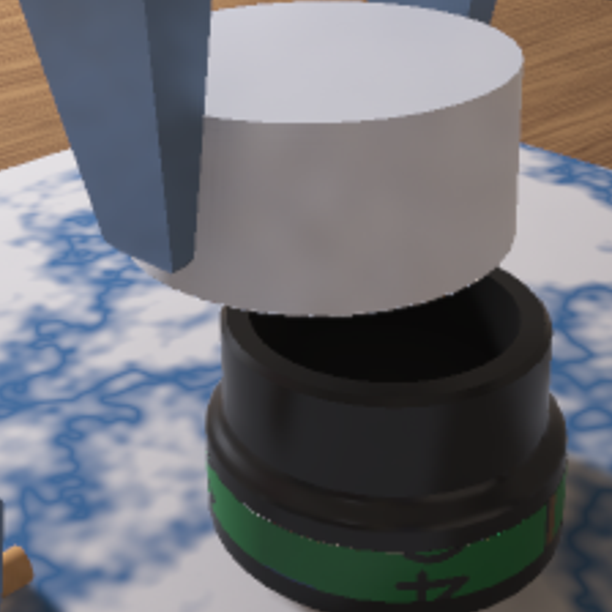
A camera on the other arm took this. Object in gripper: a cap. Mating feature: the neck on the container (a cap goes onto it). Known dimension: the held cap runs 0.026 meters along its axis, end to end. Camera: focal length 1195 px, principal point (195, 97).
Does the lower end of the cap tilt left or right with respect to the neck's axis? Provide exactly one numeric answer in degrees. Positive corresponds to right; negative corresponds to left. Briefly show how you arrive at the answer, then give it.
Lower end at (315, 220)
20 mm back along its center line: (312, 92)
If it were straight, that would be at (312, 92)
The difference has a component of 0.0 px left
At about 7.06 px/mm, that's 0.0 / 7.06 = 0.0 mm
Its rear end leans asin(0.0 / 20) = 0° that way
Answer: 0
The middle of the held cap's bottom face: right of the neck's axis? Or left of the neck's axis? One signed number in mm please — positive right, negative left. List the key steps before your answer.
Lower end at (315, 220), neck at (382, 308)
Gap along the axis ≈ 20.9 mm
Pushed straight on, it lands at (317, 344)
Its miss has a component of 65.6 px left
Scale that way ≈ 6.42 px/mm
Offset = 65.6 / 6.42 = 10.2 mm
Answer: -10.2
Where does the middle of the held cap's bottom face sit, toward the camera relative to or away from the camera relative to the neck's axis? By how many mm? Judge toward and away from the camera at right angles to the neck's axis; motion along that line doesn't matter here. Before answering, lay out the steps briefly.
Lower end at (315, 220), neck at (382, 308)
Gap along the axis ≈ 20.9 mm
Pushed straight on, it lands at (317, 344)
Its miss has a component of 36.7 px toward the camera
Scale that way ≈ 3.23 px/mm
Offset = 36.7 / 3.23 = 11.4 mm
Answer: toward, 11.4 mm
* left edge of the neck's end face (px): (226, 306)
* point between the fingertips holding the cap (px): (300, 188)
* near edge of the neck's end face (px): (387, 397)
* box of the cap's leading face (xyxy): [123, 149, 514, 317]
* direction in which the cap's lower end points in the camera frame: [0.05, 0.94, 0.32]
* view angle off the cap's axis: 65°
